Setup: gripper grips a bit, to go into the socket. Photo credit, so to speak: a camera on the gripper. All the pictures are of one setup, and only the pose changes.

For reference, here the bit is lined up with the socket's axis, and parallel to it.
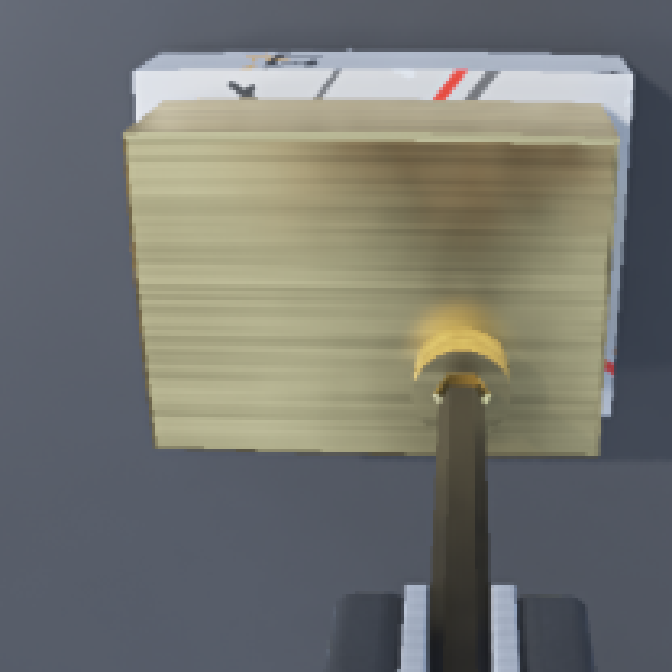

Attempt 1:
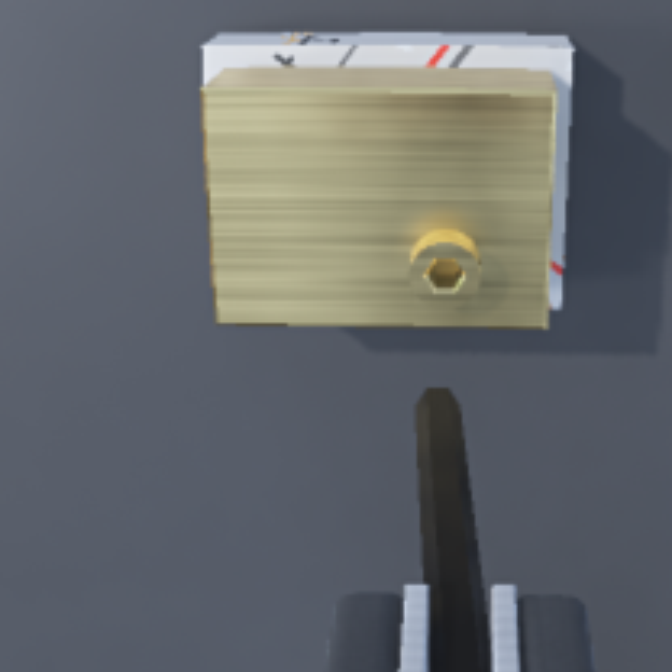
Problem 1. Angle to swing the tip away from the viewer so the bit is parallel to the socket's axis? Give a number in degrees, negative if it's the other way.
-0.6

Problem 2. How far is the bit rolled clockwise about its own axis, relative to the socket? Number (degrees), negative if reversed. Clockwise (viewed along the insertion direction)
0.1

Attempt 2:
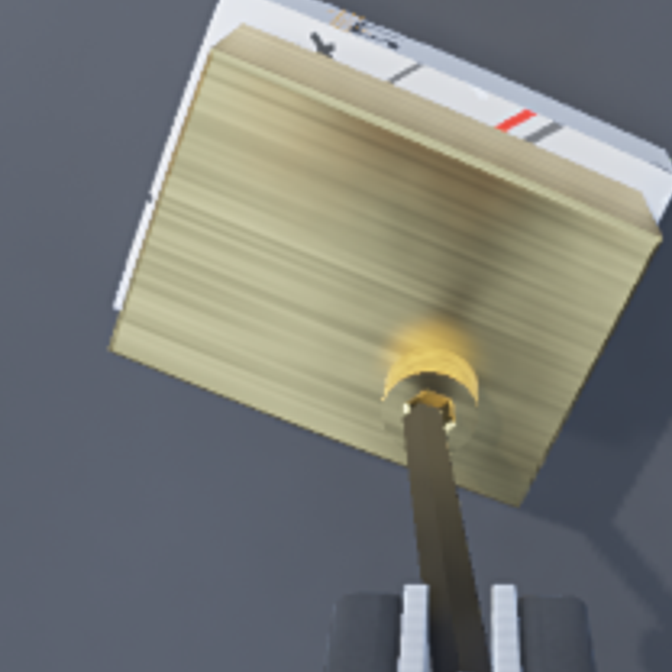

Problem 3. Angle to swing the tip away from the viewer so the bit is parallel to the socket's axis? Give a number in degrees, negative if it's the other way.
-4.9

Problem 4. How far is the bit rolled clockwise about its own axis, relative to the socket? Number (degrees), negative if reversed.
-3.7

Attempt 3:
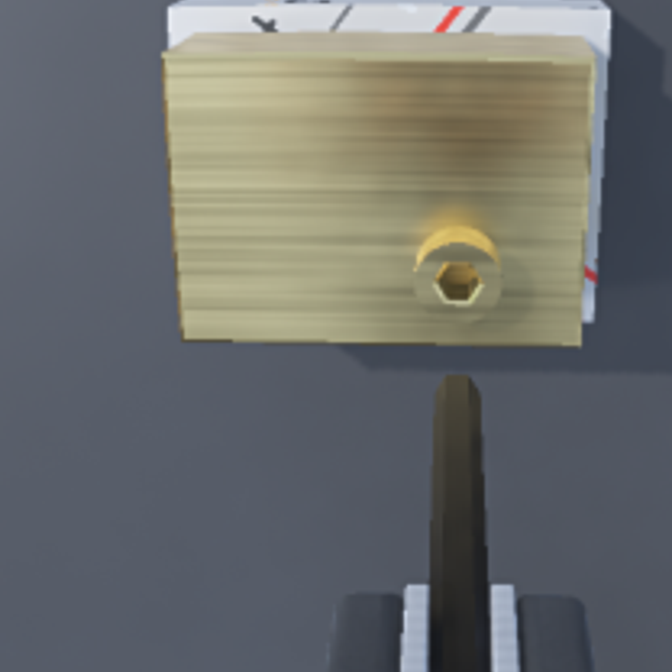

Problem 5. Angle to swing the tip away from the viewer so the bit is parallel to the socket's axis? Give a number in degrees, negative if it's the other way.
2.0

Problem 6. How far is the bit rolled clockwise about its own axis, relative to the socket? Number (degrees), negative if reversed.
-1.7

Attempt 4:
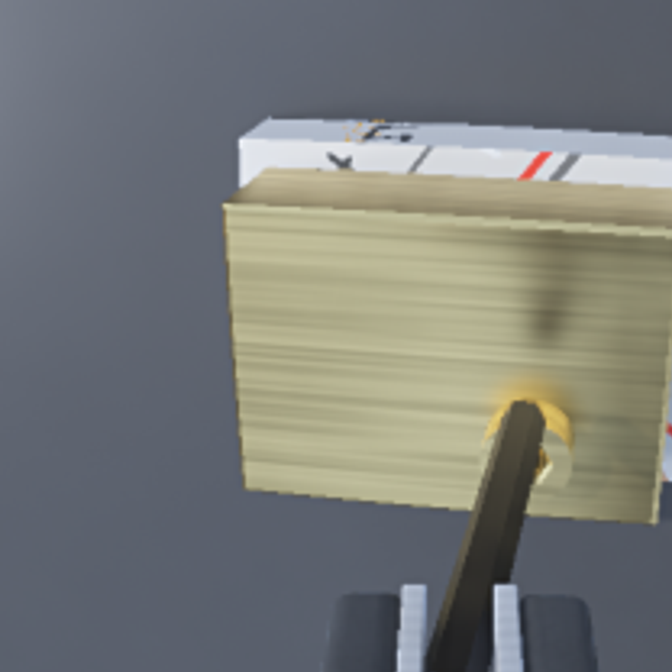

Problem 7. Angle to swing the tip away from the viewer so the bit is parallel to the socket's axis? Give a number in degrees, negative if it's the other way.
-1.4

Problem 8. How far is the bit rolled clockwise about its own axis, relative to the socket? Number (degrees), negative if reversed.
0.0

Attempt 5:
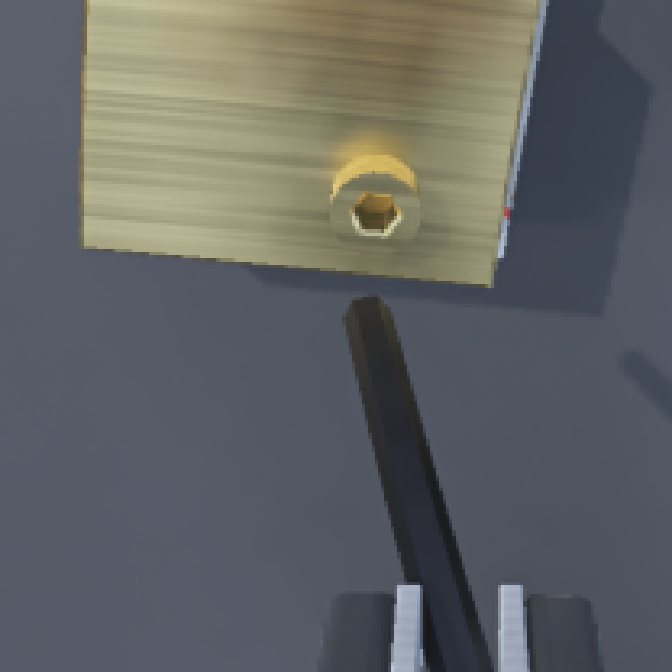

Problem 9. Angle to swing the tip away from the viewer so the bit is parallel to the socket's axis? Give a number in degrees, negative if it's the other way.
12.7

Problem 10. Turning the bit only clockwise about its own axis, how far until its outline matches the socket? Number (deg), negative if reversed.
13.1

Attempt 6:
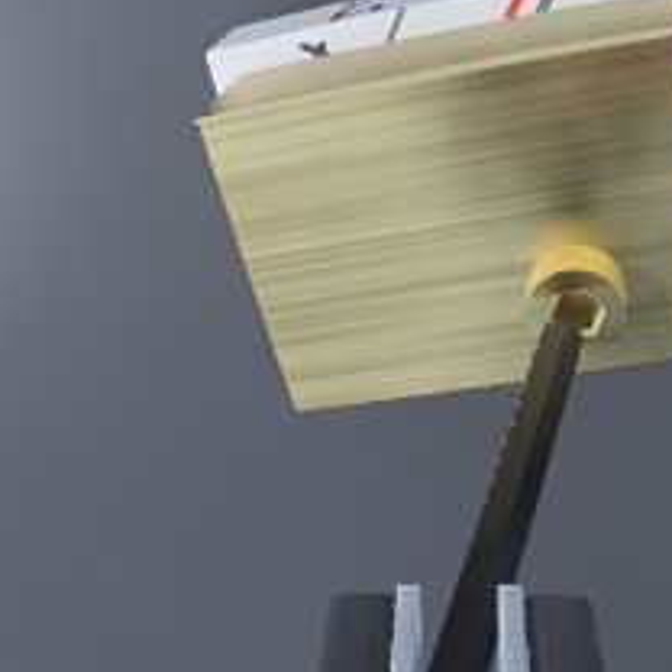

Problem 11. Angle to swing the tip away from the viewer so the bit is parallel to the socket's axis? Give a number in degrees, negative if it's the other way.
8.0

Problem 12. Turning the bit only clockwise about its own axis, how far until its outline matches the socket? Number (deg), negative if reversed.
-1.4

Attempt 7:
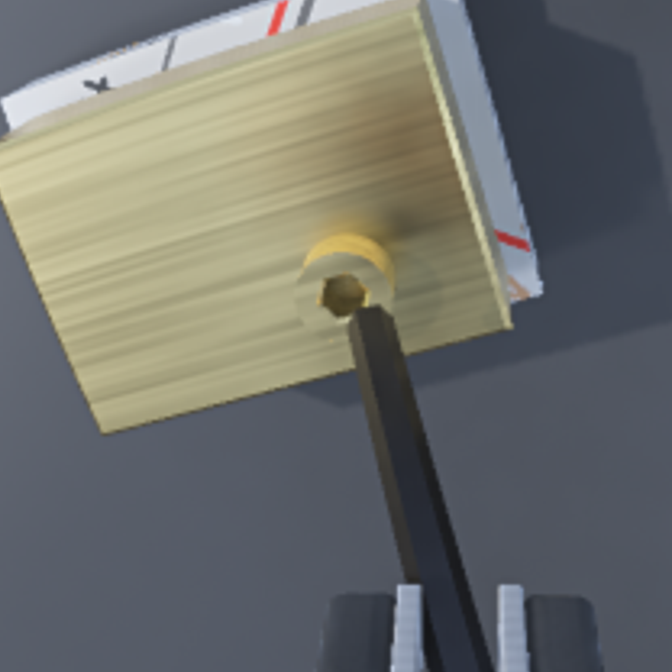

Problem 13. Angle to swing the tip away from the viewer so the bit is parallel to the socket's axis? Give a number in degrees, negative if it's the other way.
13.2

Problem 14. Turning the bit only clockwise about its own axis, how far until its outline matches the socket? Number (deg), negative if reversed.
-8.7
